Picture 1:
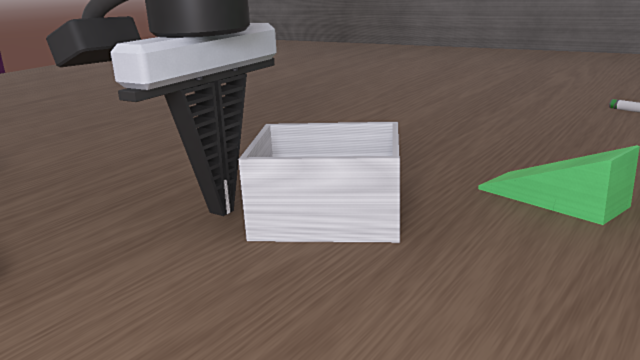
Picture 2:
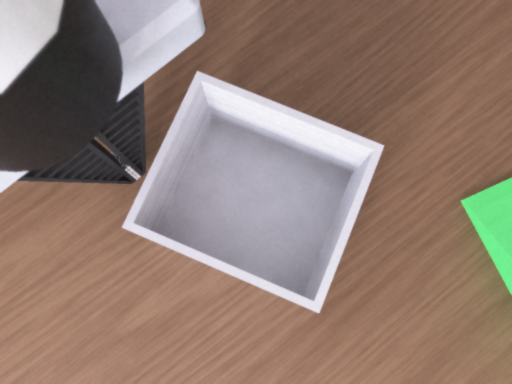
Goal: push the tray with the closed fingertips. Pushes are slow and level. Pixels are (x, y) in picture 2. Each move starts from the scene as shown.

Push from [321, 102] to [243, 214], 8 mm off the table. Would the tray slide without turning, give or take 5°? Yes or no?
Yes

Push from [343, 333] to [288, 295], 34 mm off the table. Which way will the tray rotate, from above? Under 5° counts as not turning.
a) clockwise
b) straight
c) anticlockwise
a

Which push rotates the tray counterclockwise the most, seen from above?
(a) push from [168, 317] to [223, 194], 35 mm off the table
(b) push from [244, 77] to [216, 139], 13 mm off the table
(b)
